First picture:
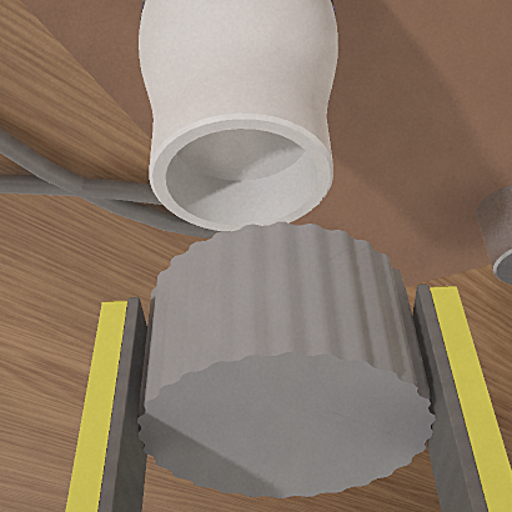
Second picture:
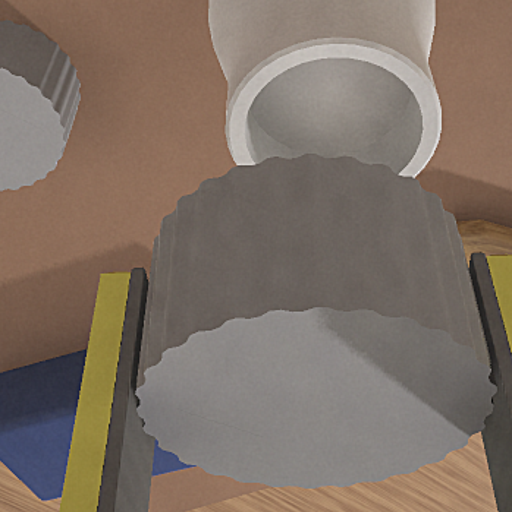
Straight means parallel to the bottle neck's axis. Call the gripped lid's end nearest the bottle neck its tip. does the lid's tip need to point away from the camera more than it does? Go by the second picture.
yes
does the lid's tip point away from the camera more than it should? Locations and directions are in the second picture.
no
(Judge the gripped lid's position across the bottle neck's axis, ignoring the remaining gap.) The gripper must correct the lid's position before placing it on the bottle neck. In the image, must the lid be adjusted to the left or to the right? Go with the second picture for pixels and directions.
To the right
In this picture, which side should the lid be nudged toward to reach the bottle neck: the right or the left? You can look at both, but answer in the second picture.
It should be nudged toward the right.
